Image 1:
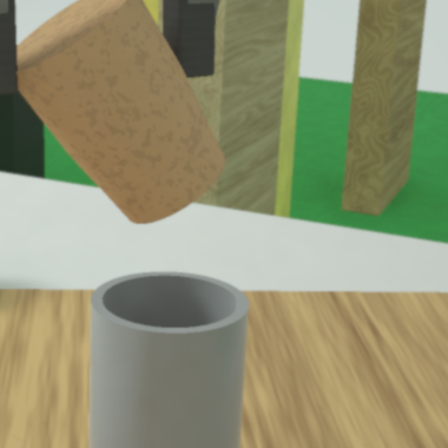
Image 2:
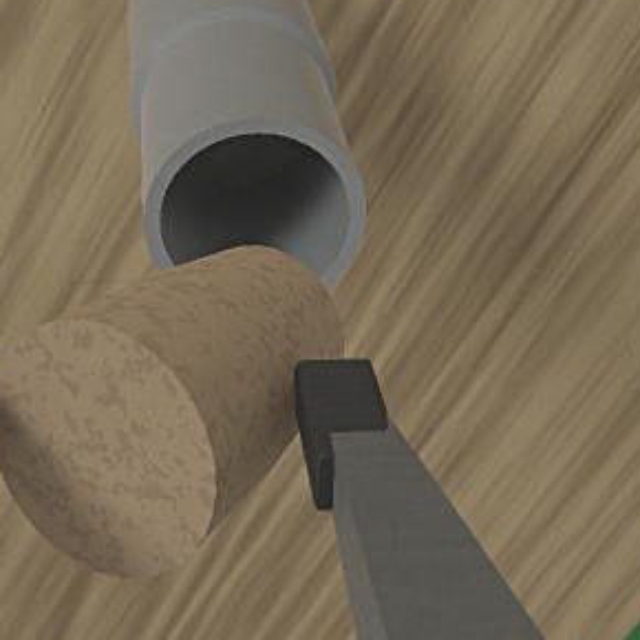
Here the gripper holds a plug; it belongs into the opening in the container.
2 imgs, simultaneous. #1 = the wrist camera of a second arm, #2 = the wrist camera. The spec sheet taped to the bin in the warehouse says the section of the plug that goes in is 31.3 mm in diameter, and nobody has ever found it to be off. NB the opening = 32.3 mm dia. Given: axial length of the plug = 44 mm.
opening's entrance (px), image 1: (169, 300)
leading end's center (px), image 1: (175, 186)
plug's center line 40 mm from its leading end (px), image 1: (78, 42)
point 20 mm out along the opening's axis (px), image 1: (172, 220)
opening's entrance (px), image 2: (255, 219)
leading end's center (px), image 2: (263, 329)
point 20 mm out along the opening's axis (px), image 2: (266, 281)
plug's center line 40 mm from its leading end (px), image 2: (116, 435)
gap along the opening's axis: 29 mm
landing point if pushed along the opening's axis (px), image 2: (247, 234)
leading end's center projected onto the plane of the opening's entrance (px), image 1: (171, 305)

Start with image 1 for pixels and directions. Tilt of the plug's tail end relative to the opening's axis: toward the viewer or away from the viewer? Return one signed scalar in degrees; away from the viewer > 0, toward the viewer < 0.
-10

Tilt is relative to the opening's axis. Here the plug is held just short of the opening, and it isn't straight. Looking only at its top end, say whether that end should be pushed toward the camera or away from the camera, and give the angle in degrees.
Away from the camera, 10°

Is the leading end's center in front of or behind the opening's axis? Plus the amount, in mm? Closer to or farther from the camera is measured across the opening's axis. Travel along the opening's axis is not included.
in front, 3 mm

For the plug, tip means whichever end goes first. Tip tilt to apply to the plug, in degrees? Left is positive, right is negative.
+33°

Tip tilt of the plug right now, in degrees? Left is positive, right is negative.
-33°

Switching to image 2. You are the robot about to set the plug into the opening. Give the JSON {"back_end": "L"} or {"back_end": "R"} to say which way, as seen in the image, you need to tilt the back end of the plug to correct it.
{"back_end": "R"}
